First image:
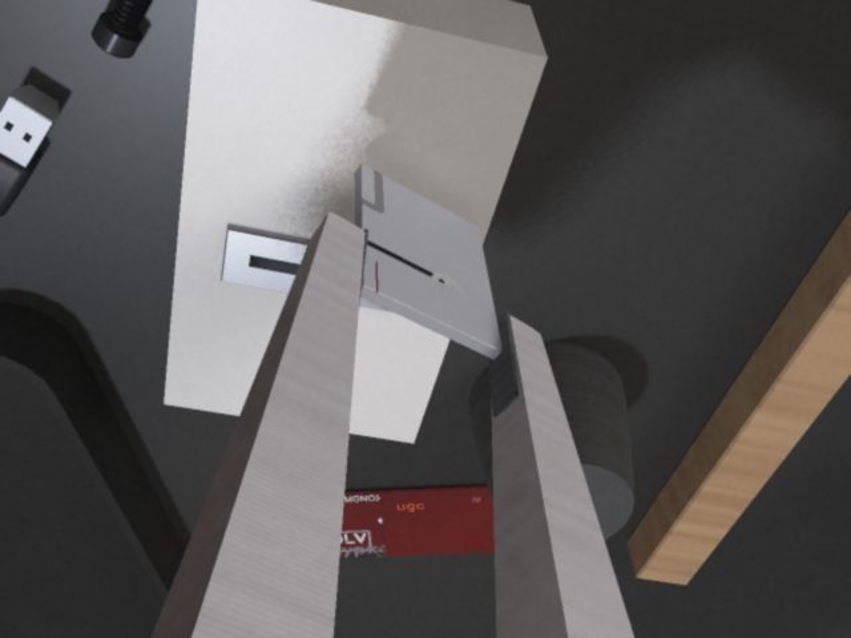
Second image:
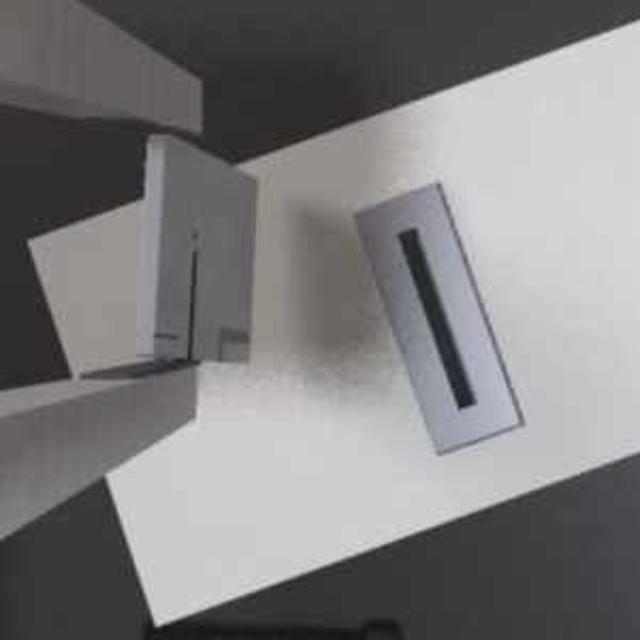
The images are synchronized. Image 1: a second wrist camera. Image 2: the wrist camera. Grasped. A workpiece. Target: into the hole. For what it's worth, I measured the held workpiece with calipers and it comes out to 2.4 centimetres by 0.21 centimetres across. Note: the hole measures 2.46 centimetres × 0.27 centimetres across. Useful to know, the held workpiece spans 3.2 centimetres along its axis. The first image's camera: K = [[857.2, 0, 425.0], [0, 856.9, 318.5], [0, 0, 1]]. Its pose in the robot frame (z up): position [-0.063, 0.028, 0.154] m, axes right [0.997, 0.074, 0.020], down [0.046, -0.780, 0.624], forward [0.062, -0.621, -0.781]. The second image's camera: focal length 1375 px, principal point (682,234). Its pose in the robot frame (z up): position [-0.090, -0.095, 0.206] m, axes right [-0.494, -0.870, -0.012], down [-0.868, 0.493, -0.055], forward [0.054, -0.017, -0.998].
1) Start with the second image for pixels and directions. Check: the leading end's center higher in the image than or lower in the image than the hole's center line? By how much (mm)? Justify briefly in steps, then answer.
Leading end at (246,270), hole at (437,318)
Gap along the axis ≈ 2.6 mm
Pushed straight in, it lands at (252,271)
Its miss has a component of 47.4 px toward the top of the picture
Scale that way ≈ 7.62 px/mm
Offset = 47.4 / 7.62 = 6.2 mm
=> Higher, 6.2 mm
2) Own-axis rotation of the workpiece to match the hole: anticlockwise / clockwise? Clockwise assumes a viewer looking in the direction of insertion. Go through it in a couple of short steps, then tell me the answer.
Across its leading end, its midline runs from (241,363) to (250,178)
Matched to the hole, that would run from (274,357) to (218,184)
So it's rolled about 20° clockwise
=> Anticlockwise
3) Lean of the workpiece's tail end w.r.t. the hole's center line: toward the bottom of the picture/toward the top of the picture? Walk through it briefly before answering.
Leading end at (246,270)
30 mm back along its center line: (158,245)
If it were straight, that would be at (154,262)
The difference has a component of 16.9 px toward the top of the picture
At about 9.26 px/mm, that's 16.9 / 9.26 = 1.8 mm
Its tail end leans asin(1.8 / 30) = 3° that way, so its leading end points toward the bottom of the picture
=> Up
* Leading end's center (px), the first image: (418,200)
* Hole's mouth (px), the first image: (316,273)
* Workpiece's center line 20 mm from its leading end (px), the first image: (426,272)
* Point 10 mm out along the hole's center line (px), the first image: (312,306)
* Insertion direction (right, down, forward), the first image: [-0.02, -0.62, 0.78]
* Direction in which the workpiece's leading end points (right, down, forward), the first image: [-0.07, -0.65, 0.75]
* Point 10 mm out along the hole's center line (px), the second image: (422,318)
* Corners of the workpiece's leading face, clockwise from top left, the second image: (242,178), (258,179), (249,363), (233,363)
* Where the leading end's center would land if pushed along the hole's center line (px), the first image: (418,192)
